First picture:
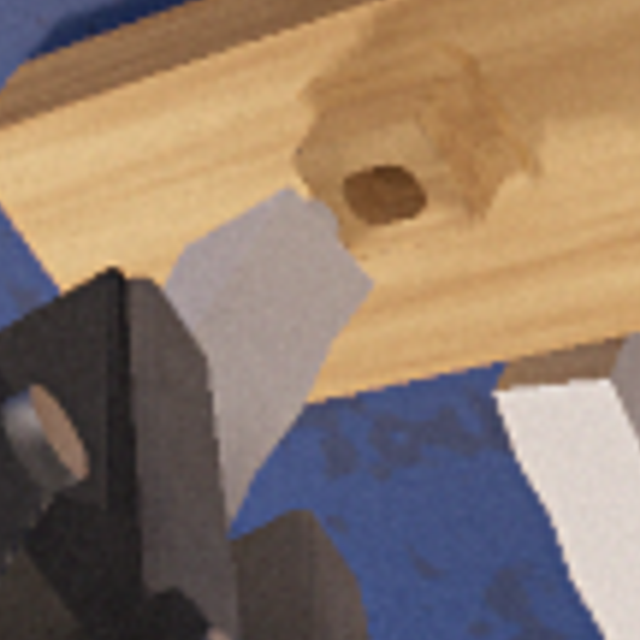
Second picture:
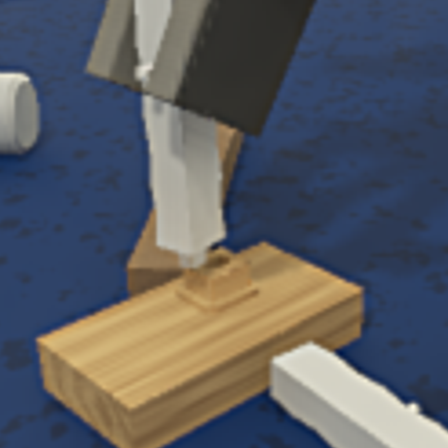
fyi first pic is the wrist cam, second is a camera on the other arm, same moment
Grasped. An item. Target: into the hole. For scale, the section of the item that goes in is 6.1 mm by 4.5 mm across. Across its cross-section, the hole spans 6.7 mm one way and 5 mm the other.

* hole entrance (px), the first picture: (383, 195)
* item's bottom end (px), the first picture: (304, 225)
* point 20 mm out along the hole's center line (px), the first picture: (291, 364)
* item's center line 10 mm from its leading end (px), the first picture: (254, 302)
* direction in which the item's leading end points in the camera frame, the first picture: [0.43, -0.68, 0.60]
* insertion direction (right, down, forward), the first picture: [0.40, -0.70, 0.58]
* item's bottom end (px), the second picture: (193, 262)
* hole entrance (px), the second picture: (216, 262)
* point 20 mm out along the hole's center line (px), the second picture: (213, 179)
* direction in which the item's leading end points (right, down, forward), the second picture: [0.03, 0.88, 0.47]
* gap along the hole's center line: 2.1 mm
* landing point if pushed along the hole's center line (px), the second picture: (193, 270)
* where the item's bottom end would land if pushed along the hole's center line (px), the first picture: (313, 209)
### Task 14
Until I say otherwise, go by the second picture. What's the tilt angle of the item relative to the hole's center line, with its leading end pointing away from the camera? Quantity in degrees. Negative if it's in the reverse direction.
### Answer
-2
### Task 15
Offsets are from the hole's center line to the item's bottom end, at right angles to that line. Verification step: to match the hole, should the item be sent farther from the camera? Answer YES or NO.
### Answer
YES
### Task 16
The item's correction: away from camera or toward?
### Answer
Away from the camera.
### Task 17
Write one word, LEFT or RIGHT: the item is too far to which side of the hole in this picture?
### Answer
LEFT
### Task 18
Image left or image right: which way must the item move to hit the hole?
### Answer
Image right
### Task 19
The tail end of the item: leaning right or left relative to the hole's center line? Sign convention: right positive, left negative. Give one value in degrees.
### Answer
-1
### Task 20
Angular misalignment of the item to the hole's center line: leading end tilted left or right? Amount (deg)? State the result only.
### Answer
right, 1 degree
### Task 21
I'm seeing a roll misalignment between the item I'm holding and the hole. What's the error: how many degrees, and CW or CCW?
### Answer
12° CCW
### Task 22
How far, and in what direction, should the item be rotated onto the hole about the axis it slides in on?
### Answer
12 degrees clockwise
